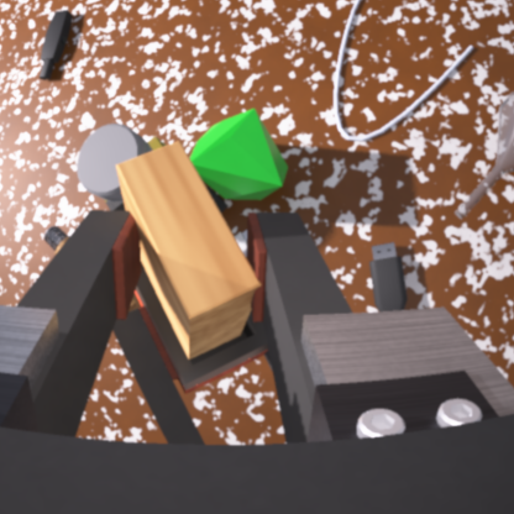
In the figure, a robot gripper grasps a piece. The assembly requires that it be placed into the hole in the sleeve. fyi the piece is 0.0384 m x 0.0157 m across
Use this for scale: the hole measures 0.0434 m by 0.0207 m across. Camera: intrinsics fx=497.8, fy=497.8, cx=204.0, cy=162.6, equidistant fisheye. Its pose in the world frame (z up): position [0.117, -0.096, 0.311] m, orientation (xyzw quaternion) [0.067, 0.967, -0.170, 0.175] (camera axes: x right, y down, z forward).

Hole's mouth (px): (190, 286)
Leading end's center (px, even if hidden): (184, 289)
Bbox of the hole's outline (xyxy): [130, 215, 256, 365]
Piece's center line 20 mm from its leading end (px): (184, 264)
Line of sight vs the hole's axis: 20 deg
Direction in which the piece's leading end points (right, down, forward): [-0.03, 0.54, 0.84]
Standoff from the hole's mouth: 4.9 mm
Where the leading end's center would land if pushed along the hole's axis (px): (184, 294)

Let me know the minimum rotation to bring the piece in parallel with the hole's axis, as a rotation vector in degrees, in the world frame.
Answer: [1, -1, 0]

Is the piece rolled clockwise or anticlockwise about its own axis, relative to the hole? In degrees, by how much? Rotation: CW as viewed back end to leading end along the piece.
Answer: 1 deg clockwise

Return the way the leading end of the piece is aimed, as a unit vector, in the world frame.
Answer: [0.40, 0.21, -0.89]

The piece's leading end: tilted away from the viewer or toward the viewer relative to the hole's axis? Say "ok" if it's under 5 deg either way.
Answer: ok

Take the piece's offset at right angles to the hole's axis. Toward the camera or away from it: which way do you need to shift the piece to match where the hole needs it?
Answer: Away

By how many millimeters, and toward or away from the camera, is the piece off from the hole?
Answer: 2.7 mm toward the camera.

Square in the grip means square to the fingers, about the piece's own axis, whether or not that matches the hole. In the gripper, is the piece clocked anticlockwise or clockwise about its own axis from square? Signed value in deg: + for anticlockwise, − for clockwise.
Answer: +27
